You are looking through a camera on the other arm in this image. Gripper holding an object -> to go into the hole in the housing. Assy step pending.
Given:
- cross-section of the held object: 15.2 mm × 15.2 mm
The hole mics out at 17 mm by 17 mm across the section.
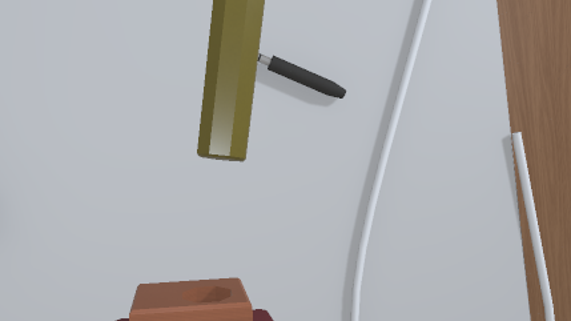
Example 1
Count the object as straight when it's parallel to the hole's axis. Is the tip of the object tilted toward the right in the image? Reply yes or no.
no

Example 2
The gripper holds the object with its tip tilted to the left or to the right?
The tip is tilted to the left.

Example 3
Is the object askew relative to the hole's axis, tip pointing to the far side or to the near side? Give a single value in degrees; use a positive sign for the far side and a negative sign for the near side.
-5

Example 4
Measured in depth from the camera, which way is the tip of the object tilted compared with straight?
Toward the camera

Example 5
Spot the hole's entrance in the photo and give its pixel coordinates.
(206, 294)

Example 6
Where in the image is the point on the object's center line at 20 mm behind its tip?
(228, 94)

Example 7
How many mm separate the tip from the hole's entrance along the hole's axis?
45 mm

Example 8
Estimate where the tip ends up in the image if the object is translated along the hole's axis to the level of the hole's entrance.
(227, 293)

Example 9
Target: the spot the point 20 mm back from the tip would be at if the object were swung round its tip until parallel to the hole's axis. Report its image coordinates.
(218, 93)
